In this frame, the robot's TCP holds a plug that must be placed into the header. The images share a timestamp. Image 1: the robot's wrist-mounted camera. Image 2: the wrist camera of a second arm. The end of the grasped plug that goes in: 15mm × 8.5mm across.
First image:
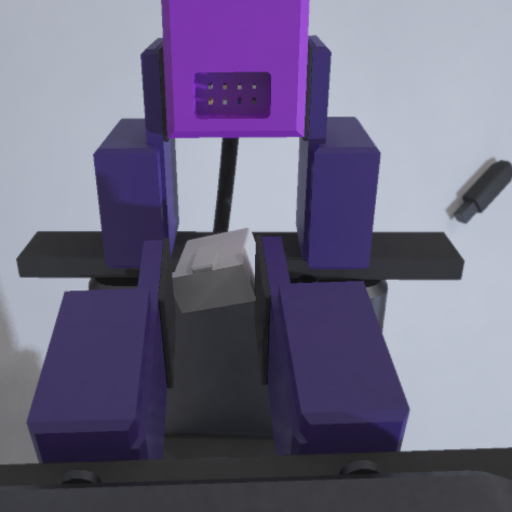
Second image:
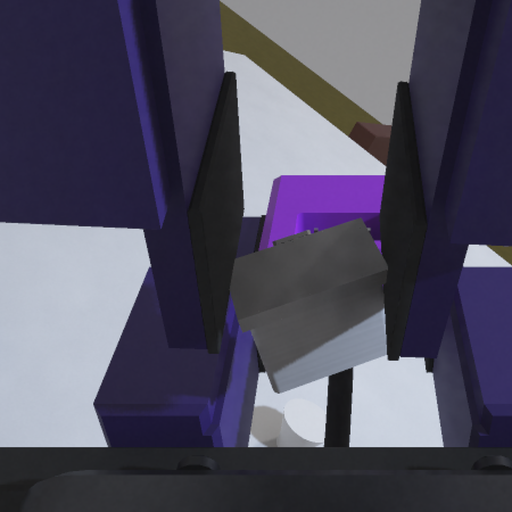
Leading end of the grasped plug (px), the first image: [223, 249]
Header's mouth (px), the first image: [231, 95]
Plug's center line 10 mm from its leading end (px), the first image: [215, 275]
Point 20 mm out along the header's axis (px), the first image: [229, 112]
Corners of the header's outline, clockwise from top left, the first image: [192, 72], [271, 71], [270, 118], [193, 119]
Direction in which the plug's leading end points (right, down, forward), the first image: [0.18, -0.56, 0.81]
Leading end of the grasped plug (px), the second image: [325, 348]
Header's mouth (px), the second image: [342, 226]
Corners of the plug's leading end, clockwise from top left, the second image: [259, 343], [369, 305], [393, 353], [275, 396]
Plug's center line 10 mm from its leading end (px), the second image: [311, 295]
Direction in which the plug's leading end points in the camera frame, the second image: [0.14, 0.72, 0.68]
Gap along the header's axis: 2.0 mm
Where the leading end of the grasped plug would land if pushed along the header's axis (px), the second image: [325, 360]
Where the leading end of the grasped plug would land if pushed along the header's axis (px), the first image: [223, 246]

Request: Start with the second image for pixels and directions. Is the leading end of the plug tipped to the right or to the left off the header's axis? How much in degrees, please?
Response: 8° right

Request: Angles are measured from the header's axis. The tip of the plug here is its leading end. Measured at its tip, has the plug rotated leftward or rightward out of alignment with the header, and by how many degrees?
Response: Rightward, 8°

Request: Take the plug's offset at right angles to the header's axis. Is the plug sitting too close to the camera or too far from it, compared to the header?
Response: Too close

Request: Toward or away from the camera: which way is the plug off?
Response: Toward the camera

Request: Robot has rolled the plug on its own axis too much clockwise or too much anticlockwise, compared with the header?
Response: anticlockwise

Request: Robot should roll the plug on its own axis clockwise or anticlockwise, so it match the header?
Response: clockwise

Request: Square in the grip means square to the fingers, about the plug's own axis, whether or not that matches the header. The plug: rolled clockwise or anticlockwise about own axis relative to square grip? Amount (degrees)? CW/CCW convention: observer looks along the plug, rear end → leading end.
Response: 18° anticlockwise

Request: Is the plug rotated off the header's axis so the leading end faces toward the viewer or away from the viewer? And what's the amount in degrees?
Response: 11° away

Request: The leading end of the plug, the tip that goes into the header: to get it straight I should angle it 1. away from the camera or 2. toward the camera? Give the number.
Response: 2

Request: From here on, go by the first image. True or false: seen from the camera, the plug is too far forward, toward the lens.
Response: False
